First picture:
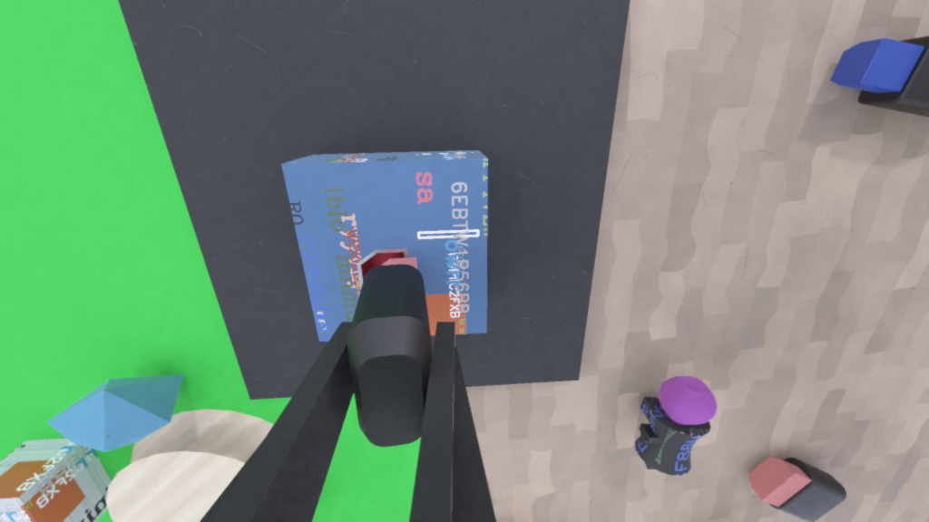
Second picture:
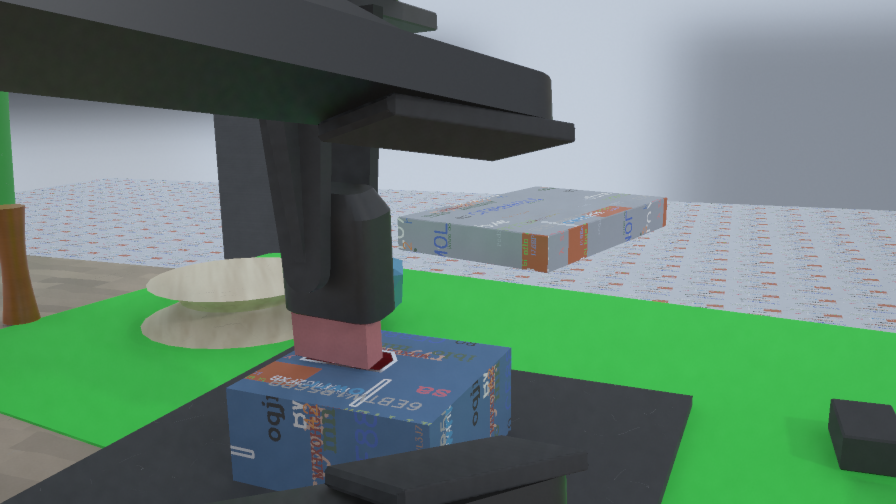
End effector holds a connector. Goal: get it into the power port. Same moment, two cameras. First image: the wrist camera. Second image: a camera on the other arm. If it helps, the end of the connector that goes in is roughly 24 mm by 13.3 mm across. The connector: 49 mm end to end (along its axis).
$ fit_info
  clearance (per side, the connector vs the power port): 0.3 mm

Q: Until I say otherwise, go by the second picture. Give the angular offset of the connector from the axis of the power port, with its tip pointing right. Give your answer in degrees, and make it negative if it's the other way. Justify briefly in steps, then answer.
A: Tip at (343, 353)
30 mm back along its center line: (336, 253)
If it were straight, that would be at (339, 250)
The difference has a component of 2.6 px left
At about 3.67 px/mm, that's 2.6 / 3.67 = 0.7 mm
Its rear end leans asin(0.7 / 30) = 1° that way, so its tip points right
Answer: 1
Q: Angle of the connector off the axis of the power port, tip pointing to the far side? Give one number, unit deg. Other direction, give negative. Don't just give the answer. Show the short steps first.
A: If it were straight, the connector would be seen about 70° from end-on
It's seen about 64° from end-on
Its rear end leans 70 - 64 = 6° to the near side, so its tip points to the far side
Answer: 6
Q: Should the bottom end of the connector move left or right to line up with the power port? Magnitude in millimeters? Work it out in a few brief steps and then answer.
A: Tip at (343, 353), power port at (353, 356)
Gap along the axis ≈ 2.3 mm
Pushed straight in, it lands at (343, 360)
Its miss has a component of 10.0 px left
Scale that way ≈ 3.5 px/mm
Offset = 10.0 / 3.5 = 2.9 mm
Answer: Right, 2.9 mm
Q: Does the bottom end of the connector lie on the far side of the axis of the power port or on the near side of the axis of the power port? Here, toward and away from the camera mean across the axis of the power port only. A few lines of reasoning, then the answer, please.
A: The second picture: tip at (343, 353), power port at (353, 356)
The first picture: tip at (397, 293), power port at (385, 288)
Let g be the gap along the axis, d the offset away from the second picture's camera, and s the offset to the right in the second picture
s ≈ -2.8 mm
In the second picture it looks 1.2 mm out along the axis: 0.94 g + 0.34 d = 1.2
In the first picture it looks 3.9 mm across the axis (right is positive): -0.6 d - 0.8 s = 3.9
Solving: g = 2.3 mm, d = -2.8 mm
Answer: Near side
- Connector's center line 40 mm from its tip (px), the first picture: (394, 374)
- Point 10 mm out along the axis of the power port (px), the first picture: (380, 303)
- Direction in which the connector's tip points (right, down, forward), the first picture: [-0.16, -0.34, 0.93]
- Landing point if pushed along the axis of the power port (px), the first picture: (398, 290)
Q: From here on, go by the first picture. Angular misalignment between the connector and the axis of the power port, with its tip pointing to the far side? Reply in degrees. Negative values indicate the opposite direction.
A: 4
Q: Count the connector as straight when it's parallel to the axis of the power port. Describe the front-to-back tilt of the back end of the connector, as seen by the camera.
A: Leaning toward the camera
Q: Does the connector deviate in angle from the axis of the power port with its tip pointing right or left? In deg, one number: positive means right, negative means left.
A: -5
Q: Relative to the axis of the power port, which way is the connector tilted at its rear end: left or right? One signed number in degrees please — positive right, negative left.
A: 5
